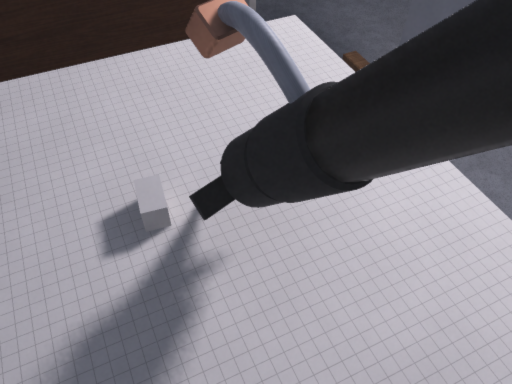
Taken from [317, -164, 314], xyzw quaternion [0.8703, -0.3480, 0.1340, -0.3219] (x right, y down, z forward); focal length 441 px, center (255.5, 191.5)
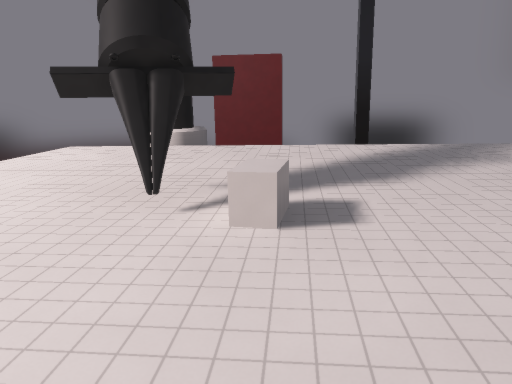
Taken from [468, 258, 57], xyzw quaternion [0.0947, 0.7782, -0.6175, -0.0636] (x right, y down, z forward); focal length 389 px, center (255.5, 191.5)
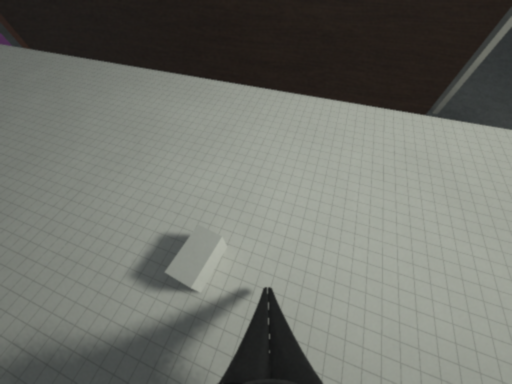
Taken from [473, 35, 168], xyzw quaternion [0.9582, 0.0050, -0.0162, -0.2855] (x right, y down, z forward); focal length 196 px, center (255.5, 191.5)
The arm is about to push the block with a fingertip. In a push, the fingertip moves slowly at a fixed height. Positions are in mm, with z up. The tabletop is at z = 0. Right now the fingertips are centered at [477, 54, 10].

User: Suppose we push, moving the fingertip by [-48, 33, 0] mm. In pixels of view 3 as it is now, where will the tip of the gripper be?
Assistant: [208, 243]

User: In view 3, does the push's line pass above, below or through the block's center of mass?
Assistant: Above it

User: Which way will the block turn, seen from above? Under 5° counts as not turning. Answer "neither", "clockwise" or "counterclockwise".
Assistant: counterclockwise

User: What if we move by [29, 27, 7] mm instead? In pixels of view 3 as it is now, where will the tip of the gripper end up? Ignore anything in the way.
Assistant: [305, 249]

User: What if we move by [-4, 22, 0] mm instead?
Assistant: [261, 257]

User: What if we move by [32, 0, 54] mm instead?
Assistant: [335, 275]
